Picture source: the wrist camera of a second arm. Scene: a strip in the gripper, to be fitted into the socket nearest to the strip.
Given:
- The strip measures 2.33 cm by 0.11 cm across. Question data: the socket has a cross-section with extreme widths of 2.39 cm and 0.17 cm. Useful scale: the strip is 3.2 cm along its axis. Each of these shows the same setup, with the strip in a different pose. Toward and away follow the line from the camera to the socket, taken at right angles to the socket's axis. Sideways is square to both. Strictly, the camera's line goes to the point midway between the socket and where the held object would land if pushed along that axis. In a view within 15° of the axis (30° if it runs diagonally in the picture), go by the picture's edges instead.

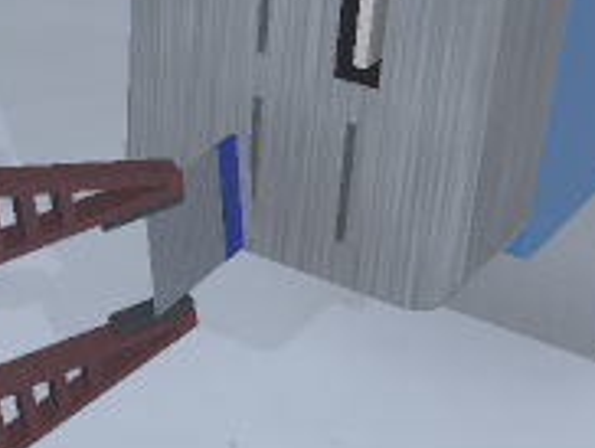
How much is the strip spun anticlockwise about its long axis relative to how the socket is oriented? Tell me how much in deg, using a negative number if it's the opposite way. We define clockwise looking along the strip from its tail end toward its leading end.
6.9
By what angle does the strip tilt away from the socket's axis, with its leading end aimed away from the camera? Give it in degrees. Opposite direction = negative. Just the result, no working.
-1.0
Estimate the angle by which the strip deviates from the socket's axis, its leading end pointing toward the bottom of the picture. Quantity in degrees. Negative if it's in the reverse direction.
-1.7
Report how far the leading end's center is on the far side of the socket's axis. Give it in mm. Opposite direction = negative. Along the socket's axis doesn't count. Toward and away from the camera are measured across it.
3.2

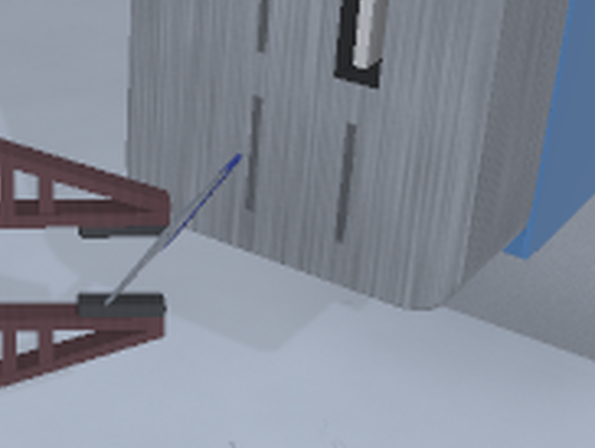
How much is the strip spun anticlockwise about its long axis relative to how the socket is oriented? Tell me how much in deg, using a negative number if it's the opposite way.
-30.7
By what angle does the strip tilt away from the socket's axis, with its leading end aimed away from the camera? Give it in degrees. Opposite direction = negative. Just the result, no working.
6.1
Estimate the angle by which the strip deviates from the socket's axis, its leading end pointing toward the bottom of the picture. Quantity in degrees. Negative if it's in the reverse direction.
-6.3
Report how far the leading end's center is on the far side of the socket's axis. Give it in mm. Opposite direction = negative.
4.4

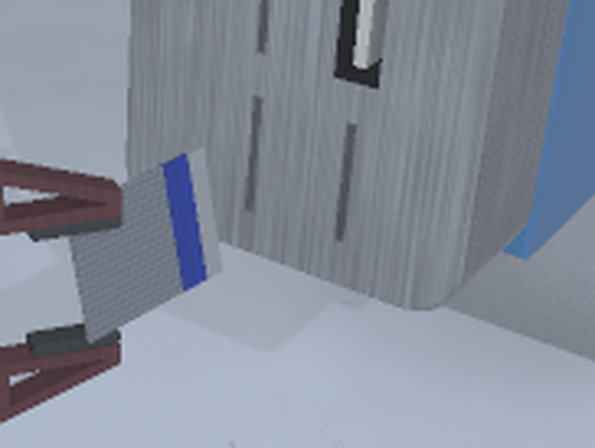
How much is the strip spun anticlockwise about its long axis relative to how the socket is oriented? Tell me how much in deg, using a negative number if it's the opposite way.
14.0
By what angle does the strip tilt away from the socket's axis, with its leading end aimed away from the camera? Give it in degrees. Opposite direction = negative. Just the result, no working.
-6.6
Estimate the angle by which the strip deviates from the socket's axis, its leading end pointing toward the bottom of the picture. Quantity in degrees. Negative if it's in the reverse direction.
5.7
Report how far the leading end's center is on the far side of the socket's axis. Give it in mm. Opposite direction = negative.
-3.9

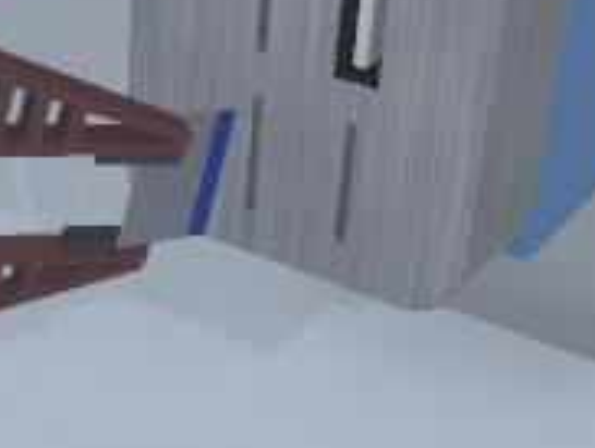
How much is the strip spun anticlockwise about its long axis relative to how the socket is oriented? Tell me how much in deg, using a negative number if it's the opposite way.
-0.6
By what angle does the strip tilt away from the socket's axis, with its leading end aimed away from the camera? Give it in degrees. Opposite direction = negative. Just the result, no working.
14.7
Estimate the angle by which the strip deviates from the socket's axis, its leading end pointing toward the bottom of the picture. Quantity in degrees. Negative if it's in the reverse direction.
13.2
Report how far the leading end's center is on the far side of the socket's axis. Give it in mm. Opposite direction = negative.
-0.1
